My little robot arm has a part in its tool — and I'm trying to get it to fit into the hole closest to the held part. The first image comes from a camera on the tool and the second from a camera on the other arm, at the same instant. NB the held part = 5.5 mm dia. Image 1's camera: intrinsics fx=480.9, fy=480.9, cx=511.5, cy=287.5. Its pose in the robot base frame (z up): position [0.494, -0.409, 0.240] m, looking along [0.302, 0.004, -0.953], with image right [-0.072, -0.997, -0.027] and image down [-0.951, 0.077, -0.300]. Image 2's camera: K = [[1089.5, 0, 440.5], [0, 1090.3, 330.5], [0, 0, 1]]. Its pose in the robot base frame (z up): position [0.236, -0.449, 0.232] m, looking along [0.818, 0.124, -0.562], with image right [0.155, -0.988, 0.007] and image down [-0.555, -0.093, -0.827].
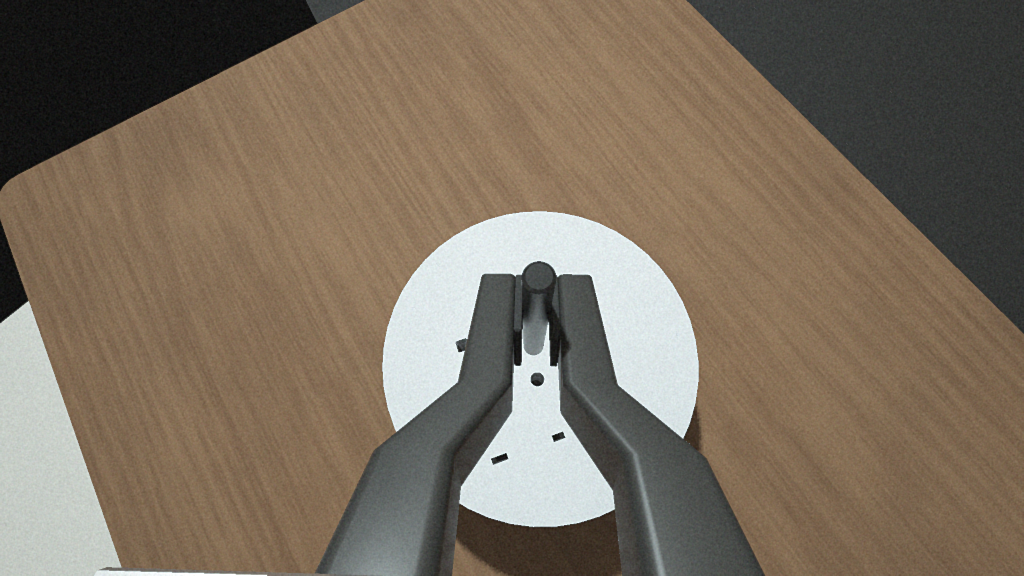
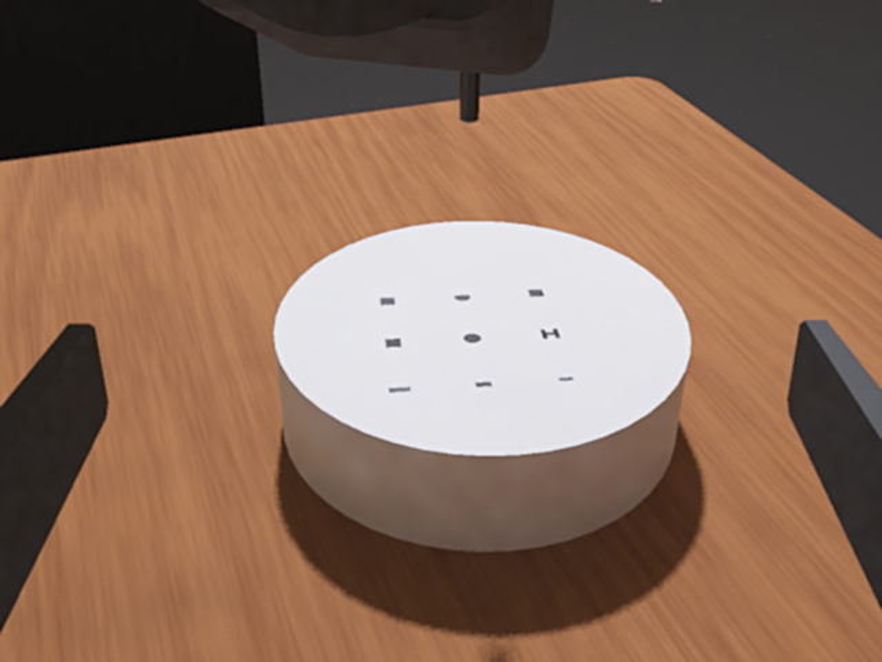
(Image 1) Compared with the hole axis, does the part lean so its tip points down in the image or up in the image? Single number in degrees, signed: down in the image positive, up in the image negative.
0
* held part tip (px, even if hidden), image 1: [533, 345]
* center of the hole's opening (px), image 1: [537, 379]
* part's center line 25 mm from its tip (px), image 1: [535, 324]
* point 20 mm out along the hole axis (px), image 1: [538, 372]
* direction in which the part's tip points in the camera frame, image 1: [0.03, 0.30, 0.95]
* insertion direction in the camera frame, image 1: [0.03, 0.30, 0.95]
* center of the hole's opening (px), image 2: [472, 338]
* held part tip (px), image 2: [469, 120]
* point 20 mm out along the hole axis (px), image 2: [473, 284]
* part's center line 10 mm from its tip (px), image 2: [469, 86]
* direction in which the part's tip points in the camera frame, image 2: [-0.01, 0.83, 0.56]
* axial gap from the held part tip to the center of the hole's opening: 7.3 cm
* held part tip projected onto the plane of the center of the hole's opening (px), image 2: [464, 336]
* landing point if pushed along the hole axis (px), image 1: [530, 378]
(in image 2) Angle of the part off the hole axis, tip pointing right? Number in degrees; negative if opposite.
0
